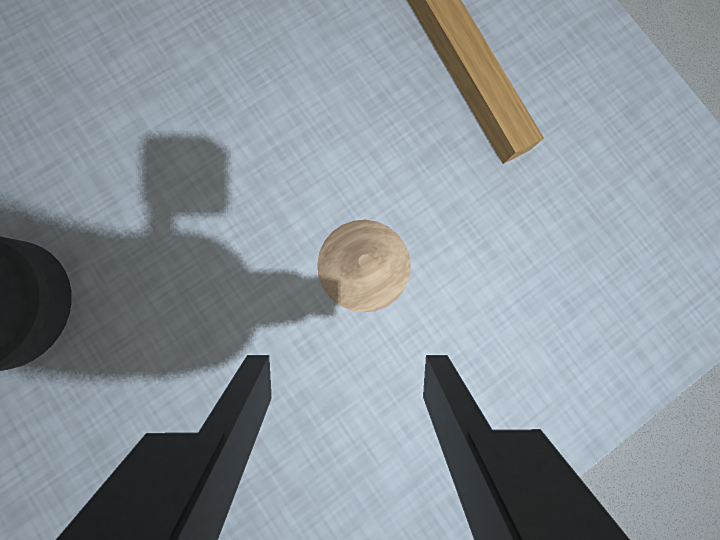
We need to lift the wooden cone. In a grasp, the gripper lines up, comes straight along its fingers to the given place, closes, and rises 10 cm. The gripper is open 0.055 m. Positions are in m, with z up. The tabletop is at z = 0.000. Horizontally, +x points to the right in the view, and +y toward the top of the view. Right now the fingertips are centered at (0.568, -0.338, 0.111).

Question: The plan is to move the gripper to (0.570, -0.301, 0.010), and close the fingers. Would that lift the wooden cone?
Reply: No.

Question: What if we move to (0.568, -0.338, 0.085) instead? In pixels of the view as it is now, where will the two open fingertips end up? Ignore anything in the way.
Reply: (285, 361) and (409, 361)

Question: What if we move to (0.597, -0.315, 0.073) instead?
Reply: (352, 308) and (463, 309)
